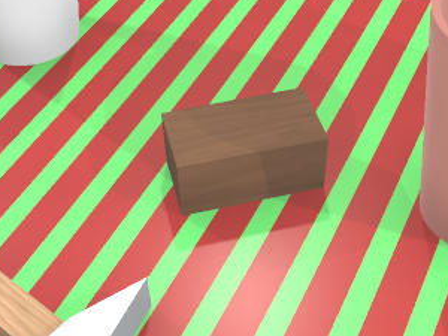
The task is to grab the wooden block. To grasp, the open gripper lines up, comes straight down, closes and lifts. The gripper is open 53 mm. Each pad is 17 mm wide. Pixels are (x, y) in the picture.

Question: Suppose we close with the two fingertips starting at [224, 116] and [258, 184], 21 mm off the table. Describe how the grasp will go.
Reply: It's held firmly, and lifts cleanly.
